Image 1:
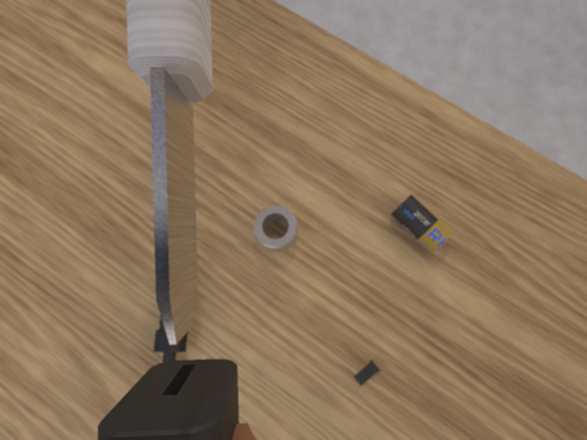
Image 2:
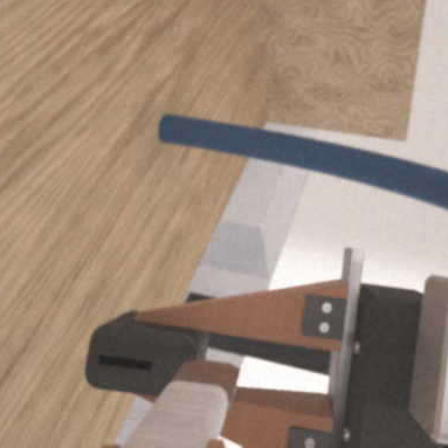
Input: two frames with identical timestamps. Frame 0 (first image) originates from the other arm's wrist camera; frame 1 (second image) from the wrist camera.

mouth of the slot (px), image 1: [180, 378]
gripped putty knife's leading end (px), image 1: [181, 335]
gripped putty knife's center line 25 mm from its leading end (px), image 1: [177, 191]
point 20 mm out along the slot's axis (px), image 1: [178, 303]
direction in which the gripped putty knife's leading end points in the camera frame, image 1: [0.03, 1.00, -0.02]
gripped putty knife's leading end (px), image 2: [215, 362]
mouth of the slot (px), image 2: [124, 362]
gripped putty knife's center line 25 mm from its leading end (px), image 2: [205, 383]
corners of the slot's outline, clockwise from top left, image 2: [99, 354], [151, 361], [150, 371], [97, 364]
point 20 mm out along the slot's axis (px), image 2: [107, 377]
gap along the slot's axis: 21.4 mm
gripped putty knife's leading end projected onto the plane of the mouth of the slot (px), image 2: [222, 348]
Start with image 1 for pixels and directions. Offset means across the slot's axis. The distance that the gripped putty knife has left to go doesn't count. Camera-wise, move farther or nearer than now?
Farther
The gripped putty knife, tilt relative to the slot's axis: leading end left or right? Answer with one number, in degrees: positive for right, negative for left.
0
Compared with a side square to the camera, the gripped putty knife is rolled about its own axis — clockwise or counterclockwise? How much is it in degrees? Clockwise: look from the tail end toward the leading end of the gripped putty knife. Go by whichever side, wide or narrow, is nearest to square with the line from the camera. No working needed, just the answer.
14° clockwise
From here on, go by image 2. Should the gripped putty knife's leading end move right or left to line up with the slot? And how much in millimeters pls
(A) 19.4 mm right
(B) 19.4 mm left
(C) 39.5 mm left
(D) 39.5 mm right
C
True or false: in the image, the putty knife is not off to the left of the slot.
True
